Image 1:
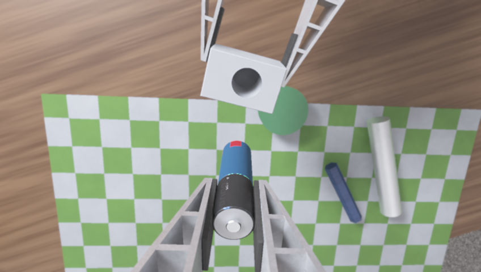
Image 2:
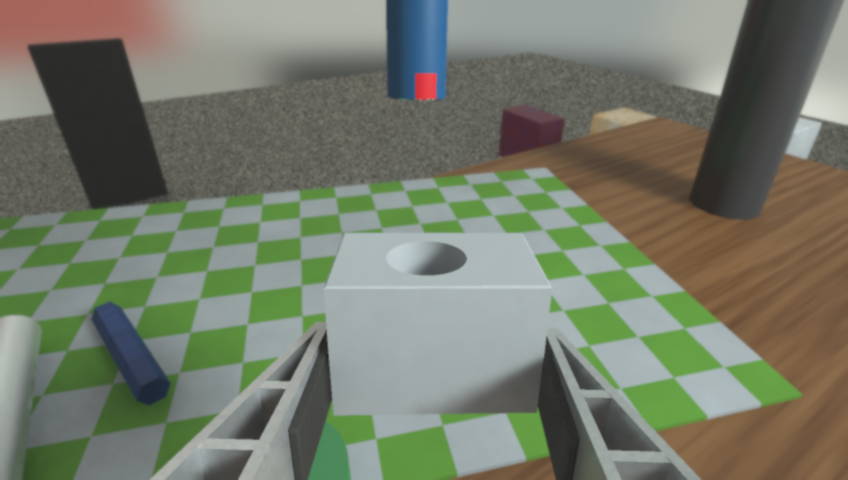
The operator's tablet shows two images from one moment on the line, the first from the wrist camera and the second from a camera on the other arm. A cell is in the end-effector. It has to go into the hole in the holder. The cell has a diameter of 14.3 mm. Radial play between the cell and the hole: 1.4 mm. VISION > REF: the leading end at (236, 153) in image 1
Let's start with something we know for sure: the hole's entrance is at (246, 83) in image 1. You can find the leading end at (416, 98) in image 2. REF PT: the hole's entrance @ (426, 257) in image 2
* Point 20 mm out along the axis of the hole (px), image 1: (247, 91)
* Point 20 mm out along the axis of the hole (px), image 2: (427, 164)
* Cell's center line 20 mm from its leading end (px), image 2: (417, 8)
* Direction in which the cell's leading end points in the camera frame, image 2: [-0.02, 0.94, 0.35]
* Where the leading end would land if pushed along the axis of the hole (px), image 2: (416, 211)
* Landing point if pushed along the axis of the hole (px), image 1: (237, 130)
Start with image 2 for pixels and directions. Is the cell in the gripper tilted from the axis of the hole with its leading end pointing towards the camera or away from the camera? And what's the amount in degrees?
Towards, 1°
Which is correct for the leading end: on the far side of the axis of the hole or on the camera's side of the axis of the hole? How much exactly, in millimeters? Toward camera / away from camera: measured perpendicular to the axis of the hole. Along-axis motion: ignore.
Far side, 29.2 mm
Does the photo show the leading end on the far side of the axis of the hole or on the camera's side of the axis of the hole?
Far side
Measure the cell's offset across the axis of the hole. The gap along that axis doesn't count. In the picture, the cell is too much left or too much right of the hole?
Too much left
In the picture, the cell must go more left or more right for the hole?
More right
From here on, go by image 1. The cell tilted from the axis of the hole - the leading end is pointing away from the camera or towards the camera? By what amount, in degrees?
Towards, 1°
